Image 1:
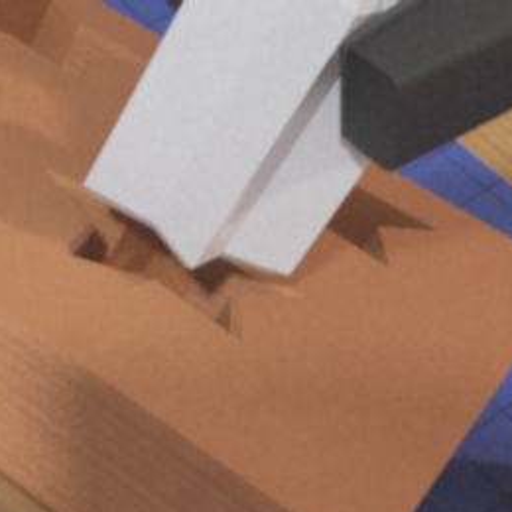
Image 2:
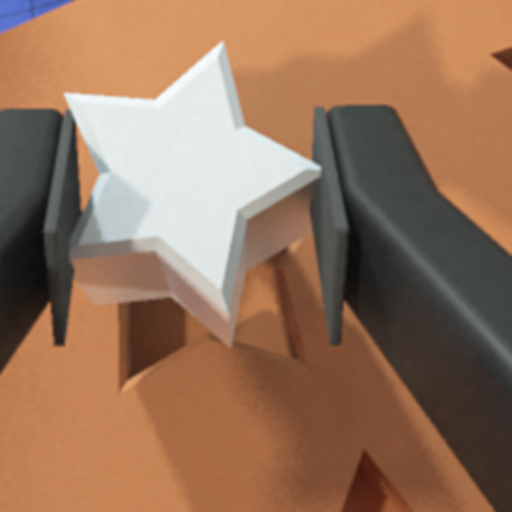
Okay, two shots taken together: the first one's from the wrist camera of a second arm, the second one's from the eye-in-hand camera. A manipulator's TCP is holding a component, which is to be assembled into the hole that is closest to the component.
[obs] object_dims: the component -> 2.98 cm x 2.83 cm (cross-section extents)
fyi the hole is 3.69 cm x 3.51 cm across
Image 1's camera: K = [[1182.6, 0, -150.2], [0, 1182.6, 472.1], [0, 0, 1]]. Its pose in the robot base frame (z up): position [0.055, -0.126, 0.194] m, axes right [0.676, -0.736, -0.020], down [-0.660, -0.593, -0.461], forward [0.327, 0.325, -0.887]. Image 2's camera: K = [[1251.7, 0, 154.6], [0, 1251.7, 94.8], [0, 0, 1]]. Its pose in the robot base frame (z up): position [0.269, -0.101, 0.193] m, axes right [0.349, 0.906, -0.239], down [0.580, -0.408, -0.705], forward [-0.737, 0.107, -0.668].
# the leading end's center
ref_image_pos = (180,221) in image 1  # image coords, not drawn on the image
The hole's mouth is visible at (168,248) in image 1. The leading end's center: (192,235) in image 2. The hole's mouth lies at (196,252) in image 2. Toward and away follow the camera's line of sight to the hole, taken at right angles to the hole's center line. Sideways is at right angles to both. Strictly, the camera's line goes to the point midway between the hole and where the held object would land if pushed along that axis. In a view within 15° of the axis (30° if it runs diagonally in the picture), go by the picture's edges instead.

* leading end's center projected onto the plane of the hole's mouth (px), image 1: (164,250)

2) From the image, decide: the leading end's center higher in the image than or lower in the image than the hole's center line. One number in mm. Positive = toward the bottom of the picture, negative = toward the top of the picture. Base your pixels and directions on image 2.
-1

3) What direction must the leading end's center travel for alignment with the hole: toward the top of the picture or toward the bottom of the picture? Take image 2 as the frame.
down
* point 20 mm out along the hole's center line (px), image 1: (244,115)
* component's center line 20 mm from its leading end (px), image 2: (185,202)
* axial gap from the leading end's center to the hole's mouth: 5 mm

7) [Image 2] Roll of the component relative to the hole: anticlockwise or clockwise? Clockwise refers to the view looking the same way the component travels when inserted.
clockwise
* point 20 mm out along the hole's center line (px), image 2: (197,219)
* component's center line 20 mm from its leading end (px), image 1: (265,86)

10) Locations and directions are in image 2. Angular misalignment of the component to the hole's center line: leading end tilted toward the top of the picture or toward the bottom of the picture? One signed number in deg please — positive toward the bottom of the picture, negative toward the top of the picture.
-1

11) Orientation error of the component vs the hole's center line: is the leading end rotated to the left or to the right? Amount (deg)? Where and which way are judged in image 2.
right, 2 degrees
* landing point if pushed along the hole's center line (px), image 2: (192,243)

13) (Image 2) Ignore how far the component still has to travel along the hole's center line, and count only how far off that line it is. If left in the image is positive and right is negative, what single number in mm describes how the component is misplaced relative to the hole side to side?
+1 mm

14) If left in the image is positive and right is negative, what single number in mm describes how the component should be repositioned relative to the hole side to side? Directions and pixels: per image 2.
-1 mm

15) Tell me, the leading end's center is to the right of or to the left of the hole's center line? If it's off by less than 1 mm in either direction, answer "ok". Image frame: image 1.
ok
